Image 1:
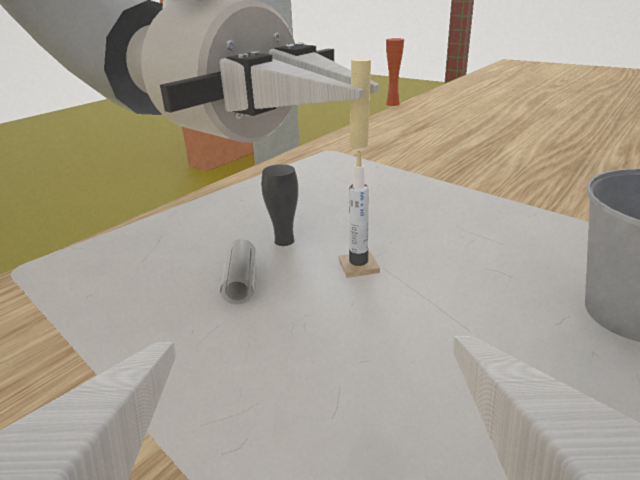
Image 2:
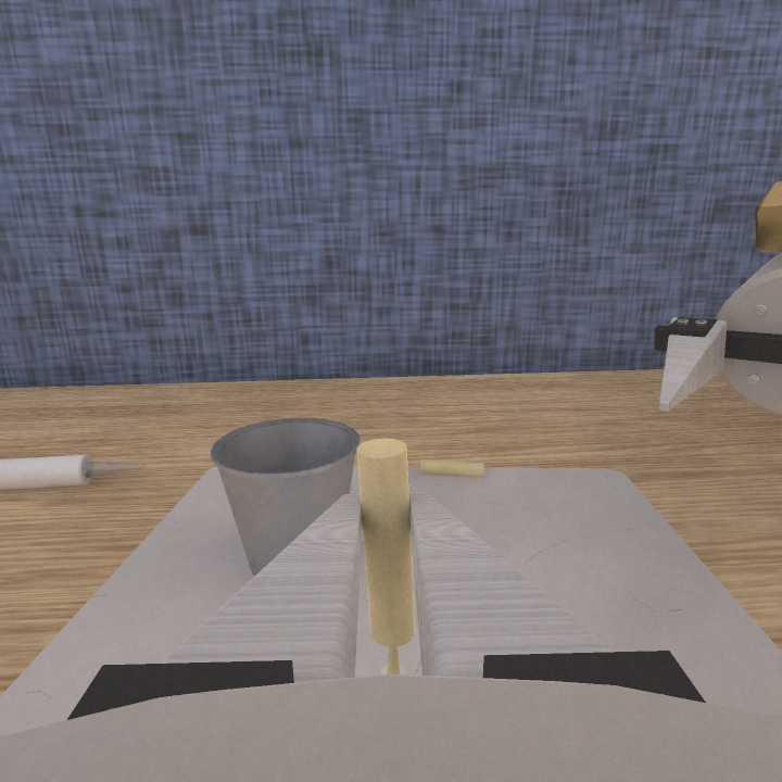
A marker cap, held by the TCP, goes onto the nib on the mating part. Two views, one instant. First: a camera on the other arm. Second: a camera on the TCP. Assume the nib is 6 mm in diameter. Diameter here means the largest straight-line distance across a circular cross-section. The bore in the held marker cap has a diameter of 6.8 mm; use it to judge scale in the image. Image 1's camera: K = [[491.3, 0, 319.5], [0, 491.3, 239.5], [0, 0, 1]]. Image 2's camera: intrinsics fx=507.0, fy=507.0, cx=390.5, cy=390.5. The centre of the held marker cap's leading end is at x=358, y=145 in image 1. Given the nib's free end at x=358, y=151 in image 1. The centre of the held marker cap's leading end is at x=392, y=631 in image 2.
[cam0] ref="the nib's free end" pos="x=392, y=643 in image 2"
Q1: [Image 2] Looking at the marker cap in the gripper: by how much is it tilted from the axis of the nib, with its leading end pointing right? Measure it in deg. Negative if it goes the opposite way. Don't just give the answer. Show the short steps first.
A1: Leading end at x=392, y=631
30 mm back along its center line: x=385, y=501
If it were straight, that would be at x=391, y=500
The difference has a component of 6.0 px left
At about 5.27 px/mm, that's 6.0 / 5.27 = 1.1 mm
Its rear end leans asin(1.1 / 30) = 2° that way, so its leading end points right
Final answer: 2
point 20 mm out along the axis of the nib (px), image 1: x=359, y=112
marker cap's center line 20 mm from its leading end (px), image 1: x=359, y=105
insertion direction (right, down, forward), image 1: [0.04, 0.87, 0.49]
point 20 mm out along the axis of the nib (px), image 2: x=391, y=560
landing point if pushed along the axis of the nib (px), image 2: x=393, y=643
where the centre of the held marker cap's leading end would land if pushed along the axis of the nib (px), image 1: x=358, y=151
